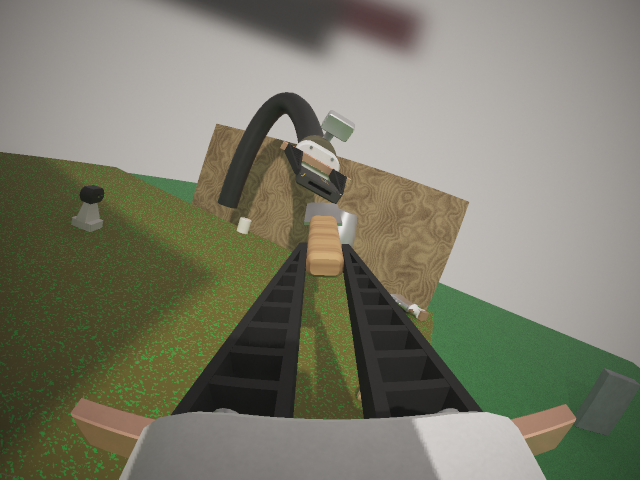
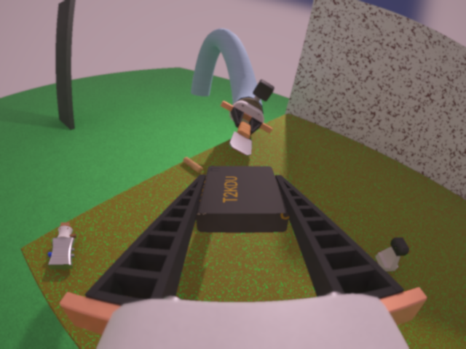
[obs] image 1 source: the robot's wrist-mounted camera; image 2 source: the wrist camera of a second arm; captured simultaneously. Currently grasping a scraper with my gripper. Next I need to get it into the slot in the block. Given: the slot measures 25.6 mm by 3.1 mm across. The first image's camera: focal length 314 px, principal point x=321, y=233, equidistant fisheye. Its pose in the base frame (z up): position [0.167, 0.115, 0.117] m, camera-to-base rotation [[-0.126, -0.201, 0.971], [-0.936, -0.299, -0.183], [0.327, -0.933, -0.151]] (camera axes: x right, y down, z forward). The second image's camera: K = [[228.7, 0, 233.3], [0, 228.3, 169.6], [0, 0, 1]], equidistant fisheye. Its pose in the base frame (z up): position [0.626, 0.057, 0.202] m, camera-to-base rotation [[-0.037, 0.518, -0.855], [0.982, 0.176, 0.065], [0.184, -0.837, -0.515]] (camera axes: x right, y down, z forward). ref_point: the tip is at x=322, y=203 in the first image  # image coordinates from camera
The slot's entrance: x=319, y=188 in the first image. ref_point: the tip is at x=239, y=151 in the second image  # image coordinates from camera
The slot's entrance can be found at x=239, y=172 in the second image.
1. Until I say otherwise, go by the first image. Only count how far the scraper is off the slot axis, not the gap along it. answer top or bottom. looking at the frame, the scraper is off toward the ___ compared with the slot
bottom
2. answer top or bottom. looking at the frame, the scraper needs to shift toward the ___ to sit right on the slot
top
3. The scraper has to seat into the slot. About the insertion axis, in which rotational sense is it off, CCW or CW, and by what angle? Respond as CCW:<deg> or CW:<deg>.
CCW:28
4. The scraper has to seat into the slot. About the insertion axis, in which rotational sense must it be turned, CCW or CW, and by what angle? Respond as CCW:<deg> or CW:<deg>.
CW:28
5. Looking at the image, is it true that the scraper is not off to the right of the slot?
Yes
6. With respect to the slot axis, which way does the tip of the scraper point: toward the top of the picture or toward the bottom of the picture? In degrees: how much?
Down, 1°
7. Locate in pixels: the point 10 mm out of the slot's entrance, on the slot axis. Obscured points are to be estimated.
x=320, y=190
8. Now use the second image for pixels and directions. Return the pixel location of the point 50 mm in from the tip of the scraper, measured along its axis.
x=242, y=138
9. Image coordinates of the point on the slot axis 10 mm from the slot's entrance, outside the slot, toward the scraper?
x=239, y=167
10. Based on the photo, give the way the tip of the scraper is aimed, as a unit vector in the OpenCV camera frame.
[-0.08, 0.37, -0.92]
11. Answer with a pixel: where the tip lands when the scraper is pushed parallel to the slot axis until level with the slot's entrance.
x=241, y=175
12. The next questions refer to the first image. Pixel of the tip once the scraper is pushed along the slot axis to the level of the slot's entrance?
x=317, y=190
